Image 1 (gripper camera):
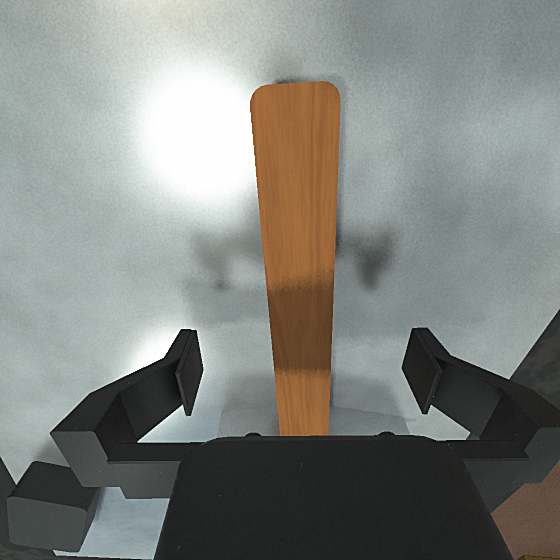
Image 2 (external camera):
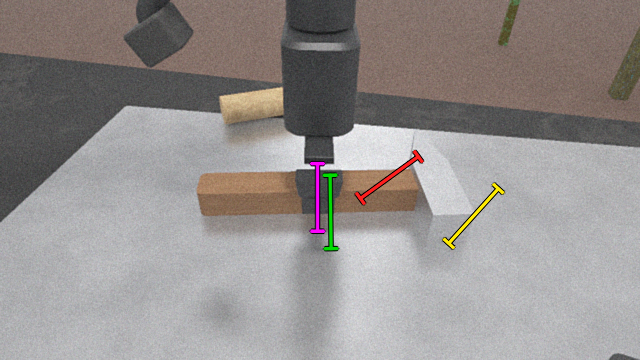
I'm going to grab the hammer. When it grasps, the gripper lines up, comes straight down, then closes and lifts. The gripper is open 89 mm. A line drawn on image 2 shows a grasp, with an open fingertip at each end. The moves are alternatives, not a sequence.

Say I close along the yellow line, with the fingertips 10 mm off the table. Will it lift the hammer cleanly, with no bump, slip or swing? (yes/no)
no

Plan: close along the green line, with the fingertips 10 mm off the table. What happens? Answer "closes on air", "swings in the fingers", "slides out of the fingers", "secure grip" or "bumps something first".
swings in the fingers
